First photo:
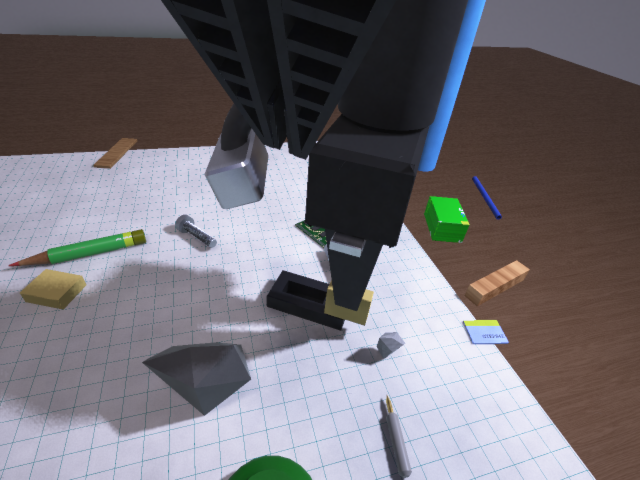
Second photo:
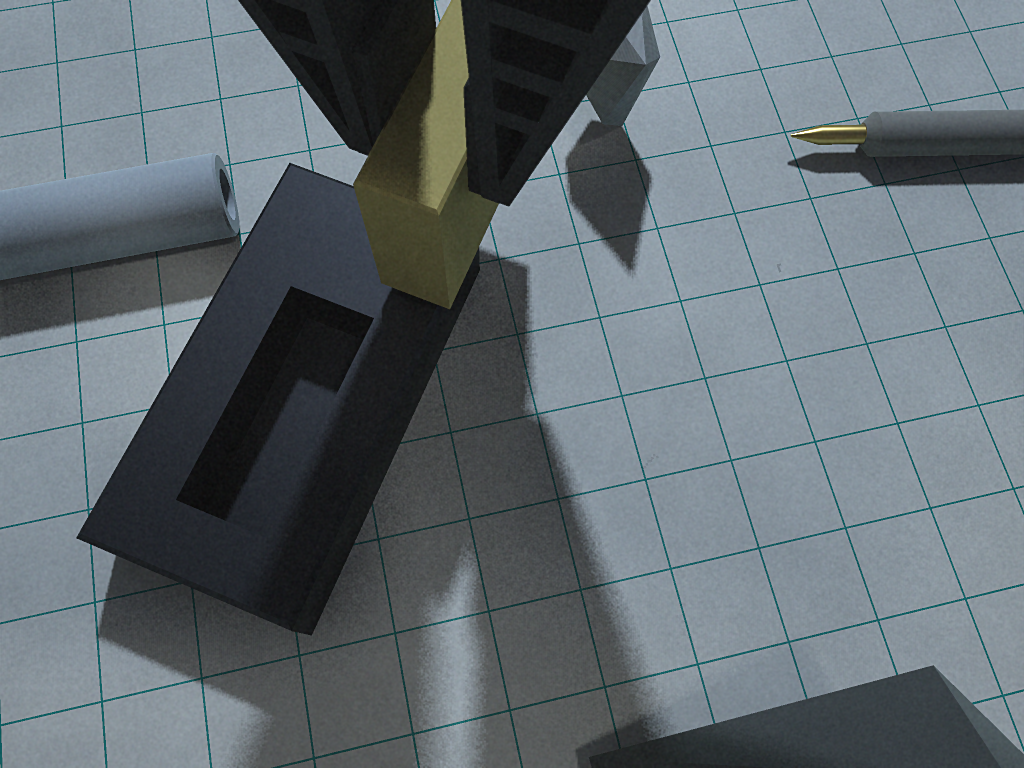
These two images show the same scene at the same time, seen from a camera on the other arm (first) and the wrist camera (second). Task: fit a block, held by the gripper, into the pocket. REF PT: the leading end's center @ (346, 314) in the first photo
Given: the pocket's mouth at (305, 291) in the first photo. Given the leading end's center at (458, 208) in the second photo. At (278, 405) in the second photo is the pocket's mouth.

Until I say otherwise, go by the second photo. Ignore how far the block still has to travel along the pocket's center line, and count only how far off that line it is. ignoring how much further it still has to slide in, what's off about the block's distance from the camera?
it's too far
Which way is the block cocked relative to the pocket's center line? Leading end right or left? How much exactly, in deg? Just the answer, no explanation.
0°
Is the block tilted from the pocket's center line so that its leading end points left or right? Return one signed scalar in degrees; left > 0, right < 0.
0
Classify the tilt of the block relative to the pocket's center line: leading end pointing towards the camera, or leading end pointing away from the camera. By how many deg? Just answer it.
0°
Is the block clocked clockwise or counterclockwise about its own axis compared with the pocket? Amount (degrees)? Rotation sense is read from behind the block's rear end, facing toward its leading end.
0°
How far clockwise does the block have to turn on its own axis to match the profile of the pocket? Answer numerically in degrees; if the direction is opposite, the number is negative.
0
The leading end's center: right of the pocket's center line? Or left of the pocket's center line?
right
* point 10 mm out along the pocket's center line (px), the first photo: (305, 283)
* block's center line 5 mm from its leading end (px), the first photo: (346, 310)
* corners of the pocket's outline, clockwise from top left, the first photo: (288, 280), (327, 292), (322, 304), (281, 291)
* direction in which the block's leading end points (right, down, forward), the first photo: [-0.08, 0.77, 0.63]
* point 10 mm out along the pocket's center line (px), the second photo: (262, 384)
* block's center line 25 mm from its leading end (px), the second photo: (451, 114)
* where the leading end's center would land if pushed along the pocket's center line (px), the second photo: (459, 216)
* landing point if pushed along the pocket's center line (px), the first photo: (345, 316)
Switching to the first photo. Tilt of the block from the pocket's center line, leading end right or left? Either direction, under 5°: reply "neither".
neither
